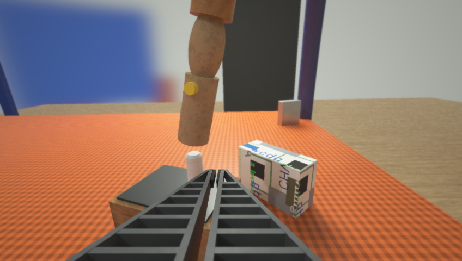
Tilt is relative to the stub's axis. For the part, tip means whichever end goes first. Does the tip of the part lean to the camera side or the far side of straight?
It leans to the far side, by 7°.
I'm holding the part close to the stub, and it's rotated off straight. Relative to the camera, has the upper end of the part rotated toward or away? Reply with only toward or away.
toward
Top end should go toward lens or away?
away
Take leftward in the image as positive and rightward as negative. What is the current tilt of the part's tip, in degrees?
12°
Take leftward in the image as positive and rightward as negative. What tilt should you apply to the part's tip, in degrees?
-12°
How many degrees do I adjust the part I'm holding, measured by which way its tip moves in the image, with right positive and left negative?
12°
